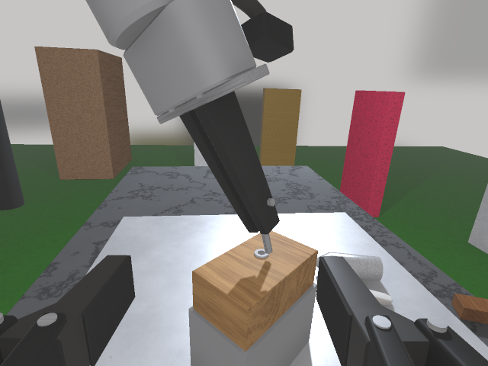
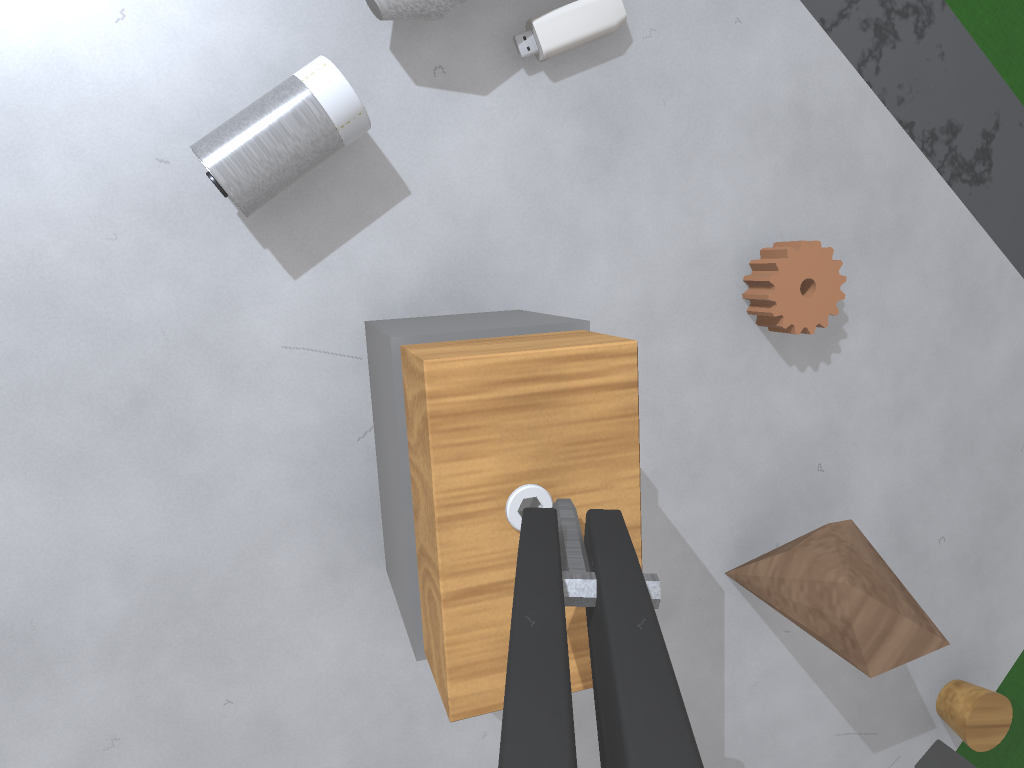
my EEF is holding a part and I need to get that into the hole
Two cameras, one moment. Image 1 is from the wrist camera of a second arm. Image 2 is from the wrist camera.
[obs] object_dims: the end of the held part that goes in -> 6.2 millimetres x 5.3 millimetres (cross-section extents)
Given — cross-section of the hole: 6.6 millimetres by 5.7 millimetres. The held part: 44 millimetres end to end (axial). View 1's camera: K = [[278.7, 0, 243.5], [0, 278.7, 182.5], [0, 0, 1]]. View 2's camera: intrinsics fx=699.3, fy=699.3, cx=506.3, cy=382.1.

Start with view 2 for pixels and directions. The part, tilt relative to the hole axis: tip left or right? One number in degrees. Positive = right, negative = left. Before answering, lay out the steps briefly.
Tip at [563, 508]
30 mm back along its center line: [573, 562]
If it were straight, that would be at [619, 556]
The difference has a component of 43.7 px left
At about 4.66 px/mm, that's 43.7 / 4.66 = 9.4 mm
Its back end leans asin(9.4 / 30) = 18° that way, so its tip points right
=> +18

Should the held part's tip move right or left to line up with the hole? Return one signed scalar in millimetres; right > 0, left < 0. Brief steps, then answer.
Tip at [563, 508], hole at [530, 509]
Gap along the axis ≈ 3.3 mm
Pushed straight in, it lands at [558, 504]
Its miss has a component of 27.6 px right
Scale that way ≈ 3.89 px/mm
Offset = 27.6 / 3.89 = 7.1 mm
=> -7.1

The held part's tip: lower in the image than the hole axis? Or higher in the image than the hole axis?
higher

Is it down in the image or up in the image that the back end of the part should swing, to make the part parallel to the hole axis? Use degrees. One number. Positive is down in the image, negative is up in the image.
-1
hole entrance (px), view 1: [261, 252]
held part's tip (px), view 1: [269, 252]
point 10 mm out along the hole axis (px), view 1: [262, 241]
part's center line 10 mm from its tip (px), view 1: [266, 240]
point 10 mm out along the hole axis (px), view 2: [545, 523]
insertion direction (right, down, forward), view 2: [-0.30, -0.15, 0.94]
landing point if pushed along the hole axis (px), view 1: [268, 256]

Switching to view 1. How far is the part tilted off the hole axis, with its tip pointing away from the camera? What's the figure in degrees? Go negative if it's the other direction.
-11
